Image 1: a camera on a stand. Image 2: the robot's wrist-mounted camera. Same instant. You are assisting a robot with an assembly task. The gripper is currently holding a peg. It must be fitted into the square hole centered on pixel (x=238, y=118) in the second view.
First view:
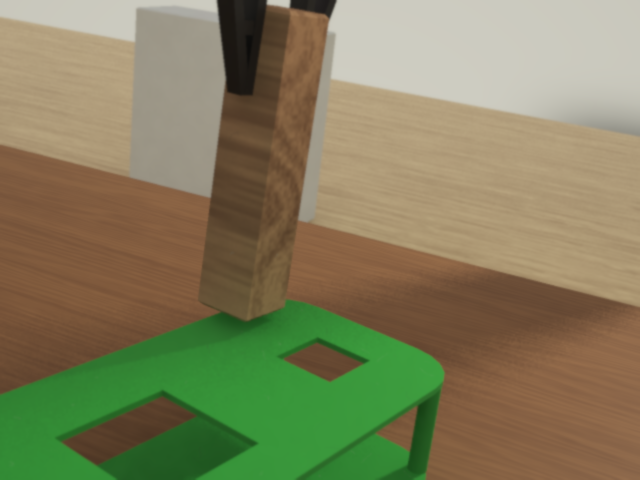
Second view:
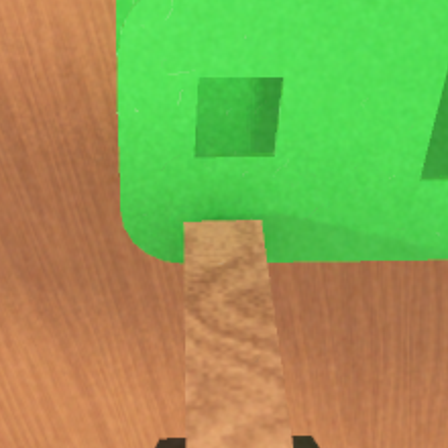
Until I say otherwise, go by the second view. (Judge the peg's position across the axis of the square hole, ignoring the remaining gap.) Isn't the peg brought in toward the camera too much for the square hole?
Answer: No
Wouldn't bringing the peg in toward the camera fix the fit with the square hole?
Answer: Yes
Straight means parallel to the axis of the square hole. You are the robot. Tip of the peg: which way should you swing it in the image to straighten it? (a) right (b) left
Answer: b
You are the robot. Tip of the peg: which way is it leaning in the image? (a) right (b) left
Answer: a
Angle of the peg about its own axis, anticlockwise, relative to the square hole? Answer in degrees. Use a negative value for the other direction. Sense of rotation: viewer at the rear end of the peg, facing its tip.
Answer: 4
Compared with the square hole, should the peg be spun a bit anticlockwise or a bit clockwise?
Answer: clockwise
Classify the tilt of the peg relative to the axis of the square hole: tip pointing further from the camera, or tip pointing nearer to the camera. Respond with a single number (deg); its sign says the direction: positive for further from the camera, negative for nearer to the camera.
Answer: 1
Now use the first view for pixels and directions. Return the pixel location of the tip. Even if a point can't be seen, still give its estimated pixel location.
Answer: (241, 307)
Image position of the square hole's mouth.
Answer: (323, 358)
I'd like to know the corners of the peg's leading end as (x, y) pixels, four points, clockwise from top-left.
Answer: (202, 304), (237, 292), (279, 309), (245, 322)
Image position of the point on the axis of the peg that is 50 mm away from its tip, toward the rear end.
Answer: (268, 114)
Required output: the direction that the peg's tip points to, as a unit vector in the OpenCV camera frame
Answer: [-0.16, 0.95, 0.28]
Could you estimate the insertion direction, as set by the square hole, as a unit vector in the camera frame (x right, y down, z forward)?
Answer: [-0.11, 0.94, 0.34]
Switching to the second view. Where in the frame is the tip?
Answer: (222, 250)
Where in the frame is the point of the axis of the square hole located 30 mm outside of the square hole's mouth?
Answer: (260, 199)
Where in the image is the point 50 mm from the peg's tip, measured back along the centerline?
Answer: (233, 418)
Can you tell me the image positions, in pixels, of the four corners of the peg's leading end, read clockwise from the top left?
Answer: (188, 223), (256, 221), (254, 277), (189, 278)
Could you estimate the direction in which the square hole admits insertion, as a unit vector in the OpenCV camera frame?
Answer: [-0.05, -0.67, 0.74]
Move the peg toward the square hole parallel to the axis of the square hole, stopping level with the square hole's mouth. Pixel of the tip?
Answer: (220, 243)
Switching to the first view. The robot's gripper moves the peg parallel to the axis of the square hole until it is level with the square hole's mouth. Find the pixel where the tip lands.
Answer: (240, 316)
